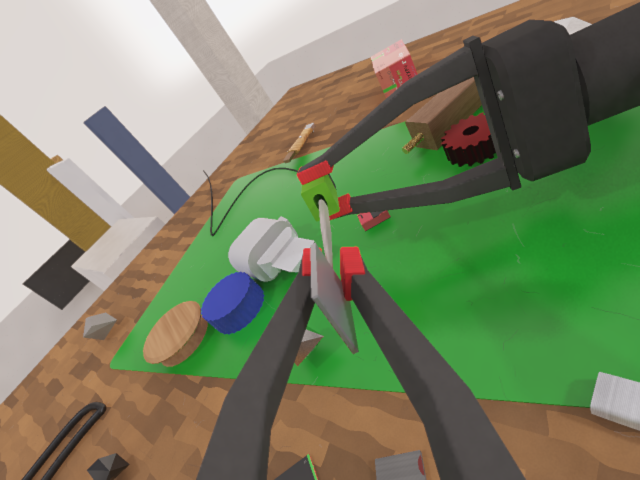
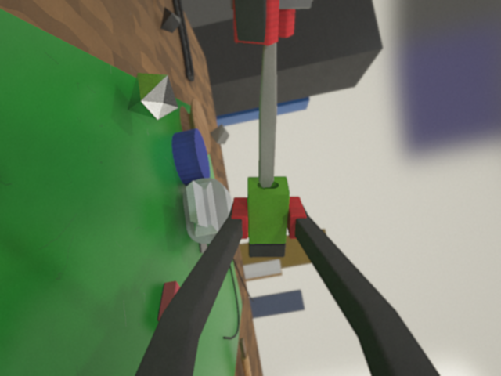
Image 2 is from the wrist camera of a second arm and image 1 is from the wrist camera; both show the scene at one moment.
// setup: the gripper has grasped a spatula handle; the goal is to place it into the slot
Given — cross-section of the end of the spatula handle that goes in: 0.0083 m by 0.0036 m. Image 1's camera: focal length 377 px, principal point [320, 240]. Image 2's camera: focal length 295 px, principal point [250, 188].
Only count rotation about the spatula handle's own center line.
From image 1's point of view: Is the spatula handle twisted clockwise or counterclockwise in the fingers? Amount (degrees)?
30° counterclockwise
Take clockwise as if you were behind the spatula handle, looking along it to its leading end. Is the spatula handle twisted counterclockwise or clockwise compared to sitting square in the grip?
Counterclockwise
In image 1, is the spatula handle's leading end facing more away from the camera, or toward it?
Away
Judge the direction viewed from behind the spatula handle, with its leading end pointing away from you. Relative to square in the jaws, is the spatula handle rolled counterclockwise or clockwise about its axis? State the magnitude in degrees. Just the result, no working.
30° counterclockwise
